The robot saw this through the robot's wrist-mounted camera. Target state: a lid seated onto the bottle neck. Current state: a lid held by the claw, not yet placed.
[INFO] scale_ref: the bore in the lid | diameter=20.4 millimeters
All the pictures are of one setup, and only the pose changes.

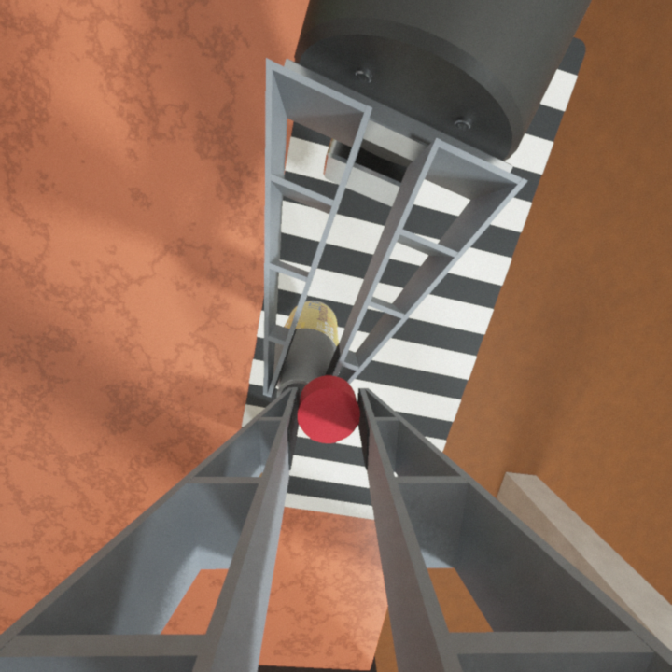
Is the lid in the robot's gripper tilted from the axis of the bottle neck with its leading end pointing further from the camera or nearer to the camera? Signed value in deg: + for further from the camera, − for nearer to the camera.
2

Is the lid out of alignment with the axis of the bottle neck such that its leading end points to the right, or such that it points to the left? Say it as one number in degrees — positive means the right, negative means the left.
-2

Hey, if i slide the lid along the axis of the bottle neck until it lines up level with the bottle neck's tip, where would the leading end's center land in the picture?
(328, 397)

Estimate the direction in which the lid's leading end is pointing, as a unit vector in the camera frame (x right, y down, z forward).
[-0.04, -0.29, 0.96]

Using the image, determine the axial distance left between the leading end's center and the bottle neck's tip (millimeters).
3 mm

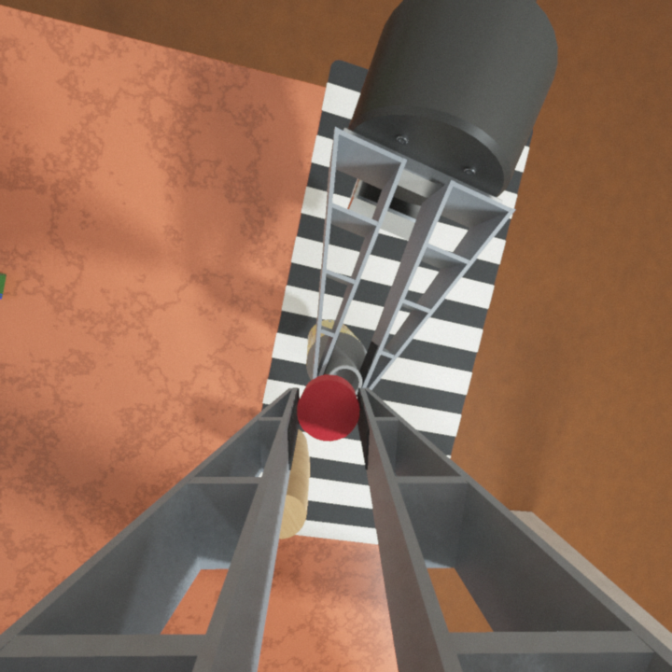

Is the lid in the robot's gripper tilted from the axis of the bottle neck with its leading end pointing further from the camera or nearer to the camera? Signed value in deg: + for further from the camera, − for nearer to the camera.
7

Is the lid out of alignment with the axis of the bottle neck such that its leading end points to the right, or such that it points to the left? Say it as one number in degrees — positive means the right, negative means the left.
3

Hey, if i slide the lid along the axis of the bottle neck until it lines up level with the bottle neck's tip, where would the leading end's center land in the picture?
(325, 383)

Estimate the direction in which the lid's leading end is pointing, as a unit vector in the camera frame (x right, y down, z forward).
[0.01, -0.07, 1.00]

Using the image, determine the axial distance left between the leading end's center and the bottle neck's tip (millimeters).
25 mm

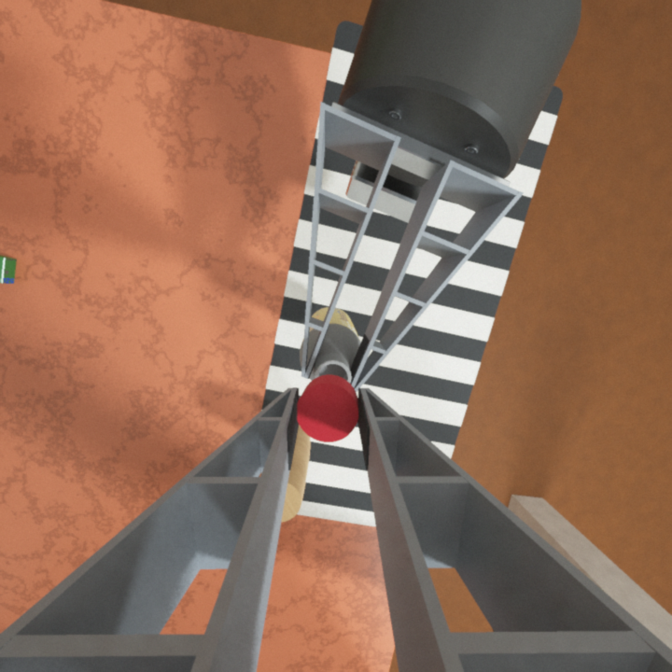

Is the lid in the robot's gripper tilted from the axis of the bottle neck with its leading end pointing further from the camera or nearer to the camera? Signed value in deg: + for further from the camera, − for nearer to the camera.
5

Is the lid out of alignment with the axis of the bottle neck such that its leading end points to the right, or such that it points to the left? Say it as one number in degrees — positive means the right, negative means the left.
6

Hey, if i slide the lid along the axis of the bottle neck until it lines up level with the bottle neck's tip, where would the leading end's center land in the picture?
(329, 382)

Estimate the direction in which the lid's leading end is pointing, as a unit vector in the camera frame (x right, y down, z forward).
[0.09, -0.16, 0.98]

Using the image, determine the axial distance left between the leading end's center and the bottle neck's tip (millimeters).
22 mm

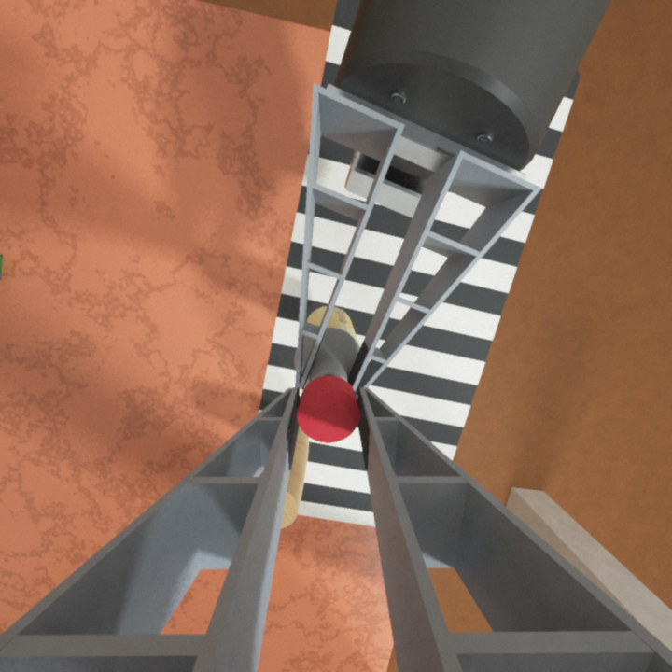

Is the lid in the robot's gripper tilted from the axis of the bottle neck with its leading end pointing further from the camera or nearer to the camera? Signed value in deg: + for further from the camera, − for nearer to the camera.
0

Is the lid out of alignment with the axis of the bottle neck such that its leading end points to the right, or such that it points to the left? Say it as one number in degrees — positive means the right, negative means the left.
0

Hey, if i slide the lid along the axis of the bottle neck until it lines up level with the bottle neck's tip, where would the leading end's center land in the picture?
(328, 389)

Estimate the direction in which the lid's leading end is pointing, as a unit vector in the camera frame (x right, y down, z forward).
[-0.01, -0.27, 0.96]

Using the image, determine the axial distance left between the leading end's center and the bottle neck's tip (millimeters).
11 mm

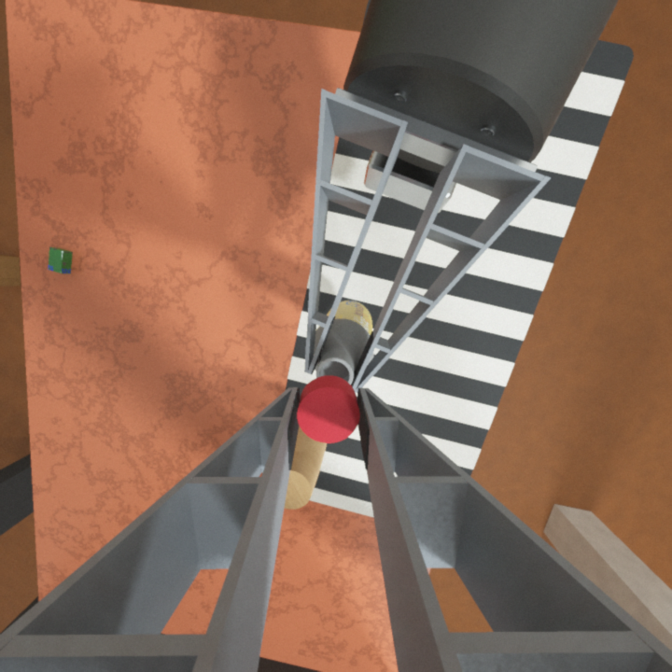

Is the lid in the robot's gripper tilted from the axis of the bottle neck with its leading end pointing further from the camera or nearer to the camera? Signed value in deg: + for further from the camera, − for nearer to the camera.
2

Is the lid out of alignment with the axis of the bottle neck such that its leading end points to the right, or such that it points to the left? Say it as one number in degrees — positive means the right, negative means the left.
-7

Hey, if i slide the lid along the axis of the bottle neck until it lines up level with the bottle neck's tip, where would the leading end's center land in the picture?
(334, 381)

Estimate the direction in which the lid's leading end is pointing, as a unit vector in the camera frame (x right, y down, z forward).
[-0.01, -0.27, 0.96]

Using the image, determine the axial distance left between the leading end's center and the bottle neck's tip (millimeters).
21 mm

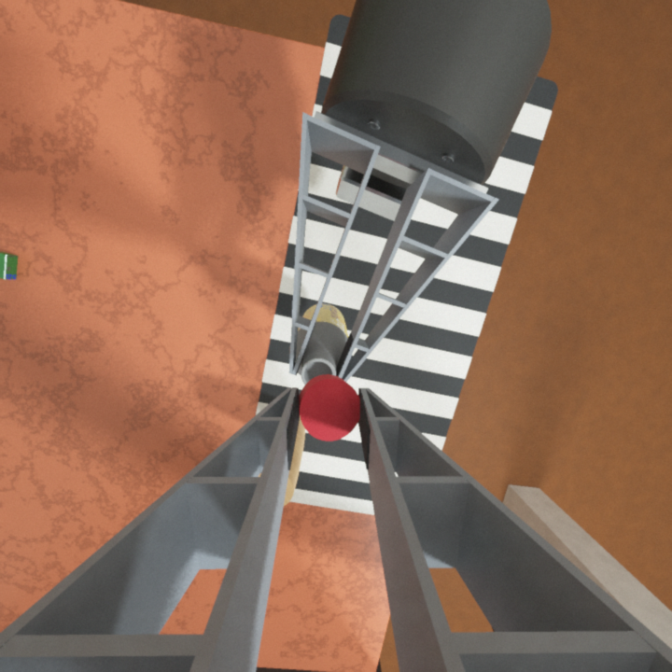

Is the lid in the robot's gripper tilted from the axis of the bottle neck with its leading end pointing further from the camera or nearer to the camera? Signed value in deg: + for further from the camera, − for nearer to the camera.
15

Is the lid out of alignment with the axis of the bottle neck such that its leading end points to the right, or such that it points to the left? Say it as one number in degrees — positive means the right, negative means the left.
-8

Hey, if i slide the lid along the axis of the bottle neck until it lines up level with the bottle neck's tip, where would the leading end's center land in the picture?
(326, 375)

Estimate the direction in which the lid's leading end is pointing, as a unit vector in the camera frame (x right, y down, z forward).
[-0.17, -0.02, 0.99]

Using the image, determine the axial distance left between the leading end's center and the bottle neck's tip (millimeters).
30 mm

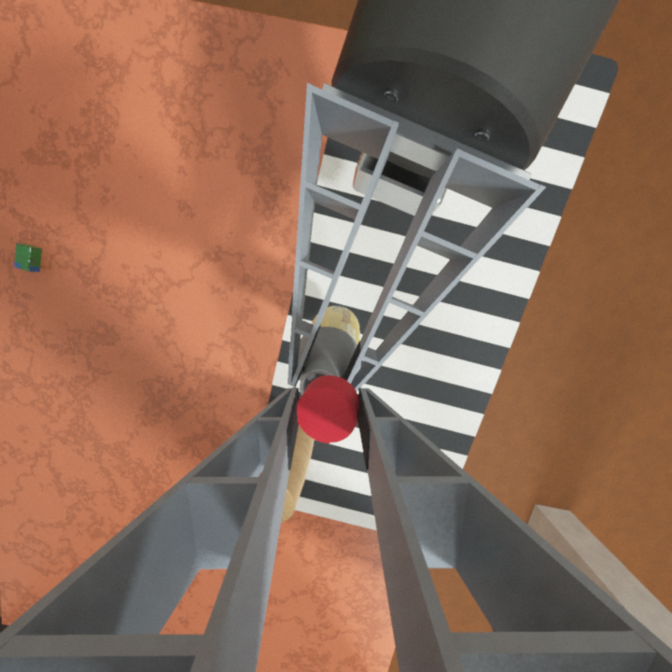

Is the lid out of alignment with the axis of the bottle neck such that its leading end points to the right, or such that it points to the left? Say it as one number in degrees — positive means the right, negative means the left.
6

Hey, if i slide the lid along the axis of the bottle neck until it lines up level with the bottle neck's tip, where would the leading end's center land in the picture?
(333, 389)

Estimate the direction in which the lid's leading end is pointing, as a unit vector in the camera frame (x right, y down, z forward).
[0.18, -0.26, 0.95]

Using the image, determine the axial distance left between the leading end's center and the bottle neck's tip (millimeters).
11 mm

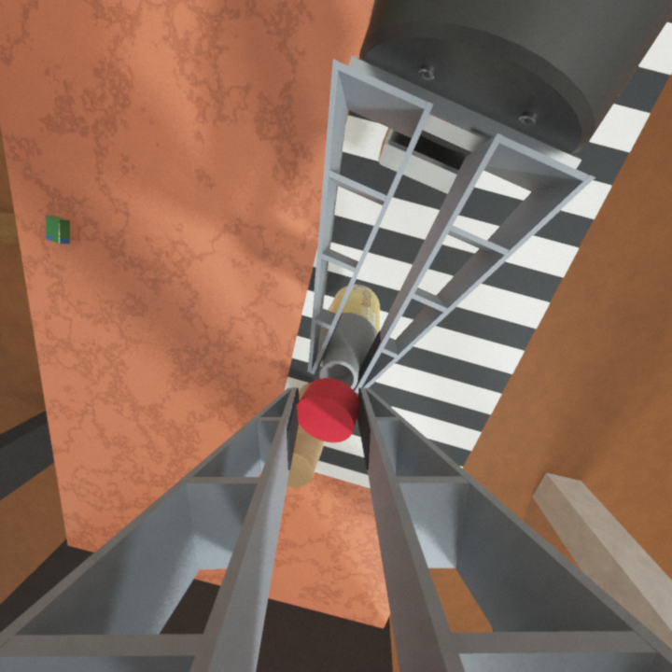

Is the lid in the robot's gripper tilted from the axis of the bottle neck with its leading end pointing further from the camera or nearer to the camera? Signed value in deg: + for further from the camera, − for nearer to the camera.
-9

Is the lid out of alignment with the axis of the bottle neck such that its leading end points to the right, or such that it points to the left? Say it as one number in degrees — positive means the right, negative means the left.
8

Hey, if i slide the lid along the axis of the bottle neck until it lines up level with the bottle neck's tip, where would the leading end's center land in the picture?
(338, 379)

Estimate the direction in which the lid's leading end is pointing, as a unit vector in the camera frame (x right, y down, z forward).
[0.30, -0.48, 0.82]

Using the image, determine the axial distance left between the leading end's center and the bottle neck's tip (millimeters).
18 mm
